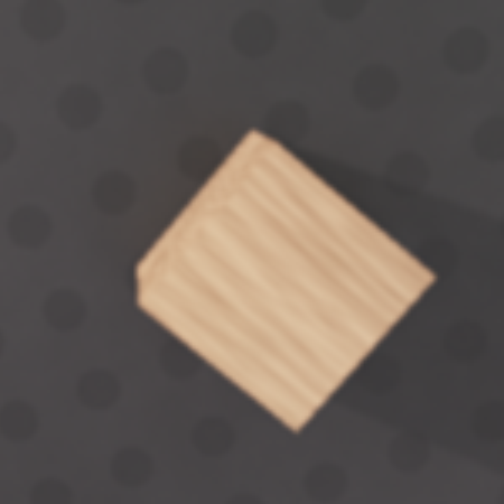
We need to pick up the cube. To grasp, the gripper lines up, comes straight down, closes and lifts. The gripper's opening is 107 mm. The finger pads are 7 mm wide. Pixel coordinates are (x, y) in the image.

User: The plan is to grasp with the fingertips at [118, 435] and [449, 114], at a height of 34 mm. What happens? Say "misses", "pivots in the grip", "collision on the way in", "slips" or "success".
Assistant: success
